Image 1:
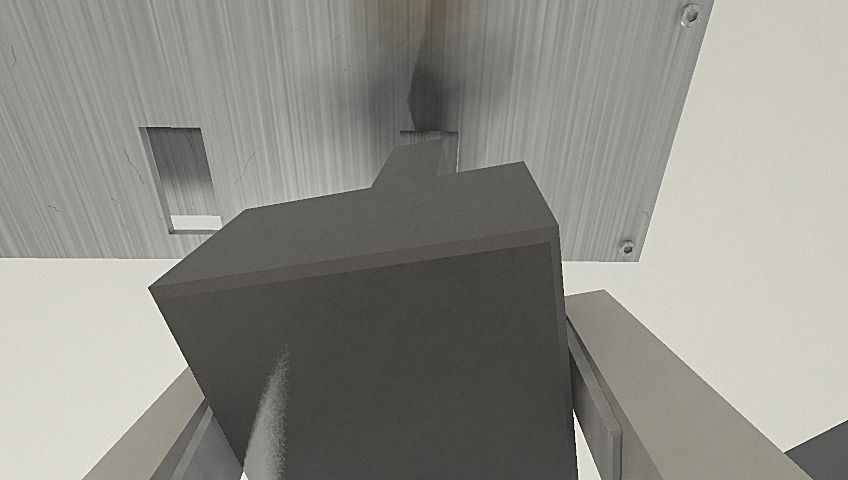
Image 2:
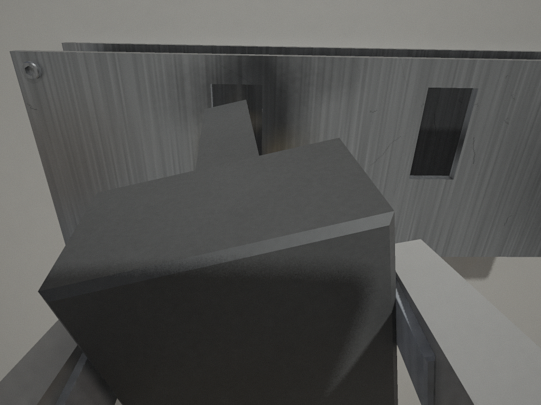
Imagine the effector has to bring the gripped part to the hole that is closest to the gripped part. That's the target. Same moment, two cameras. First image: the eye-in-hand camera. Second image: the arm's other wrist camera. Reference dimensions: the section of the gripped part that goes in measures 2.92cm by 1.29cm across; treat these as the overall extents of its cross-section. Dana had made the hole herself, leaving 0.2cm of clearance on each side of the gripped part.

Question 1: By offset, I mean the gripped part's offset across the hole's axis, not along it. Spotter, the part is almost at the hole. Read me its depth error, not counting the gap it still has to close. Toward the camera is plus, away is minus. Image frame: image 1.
+1.5 mm
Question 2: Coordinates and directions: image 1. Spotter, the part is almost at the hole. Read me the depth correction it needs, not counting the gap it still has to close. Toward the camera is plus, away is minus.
-1.5 mm
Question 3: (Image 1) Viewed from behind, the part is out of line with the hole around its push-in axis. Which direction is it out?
Counterclockwise
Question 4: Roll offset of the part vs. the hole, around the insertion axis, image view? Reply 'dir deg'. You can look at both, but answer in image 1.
ccw 12
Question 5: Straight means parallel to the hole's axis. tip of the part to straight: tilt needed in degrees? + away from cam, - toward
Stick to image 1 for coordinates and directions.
-4°
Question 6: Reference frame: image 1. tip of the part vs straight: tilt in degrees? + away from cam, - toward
+4°
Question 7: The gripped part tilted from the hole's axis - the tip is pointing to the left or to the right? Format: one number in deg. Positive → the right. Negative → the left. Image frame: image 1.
5
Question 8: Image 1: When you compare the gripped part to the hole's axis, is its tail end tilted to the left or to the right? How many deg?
left, 5 degrees
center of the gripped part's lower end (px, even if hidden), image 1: [428, 194]
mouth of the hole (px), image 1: [428, 186]
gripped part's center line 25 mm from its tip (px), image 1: [422, 230]
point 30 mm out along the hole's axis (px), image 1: [432, 232]
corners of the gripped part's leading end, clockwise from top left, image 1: [397, 149], [440, 141], [457, 236], [418, 242]
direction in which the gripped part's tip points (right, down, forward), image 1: [0.07, -0.42, 0.90]
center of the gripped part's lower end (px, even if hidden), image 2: [236, 147]
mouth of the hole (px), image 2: [237, 133]
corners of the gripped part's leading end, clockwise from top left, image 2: [207, 110], [244, 101], [262, 180], [230, 187]
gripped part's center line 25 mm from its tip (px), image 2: [239, 183]
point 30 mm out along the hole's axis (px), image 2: [231, 166]
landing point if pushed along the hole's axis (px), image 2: [238, 137]
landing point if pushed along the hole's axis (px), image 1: [427, 182]
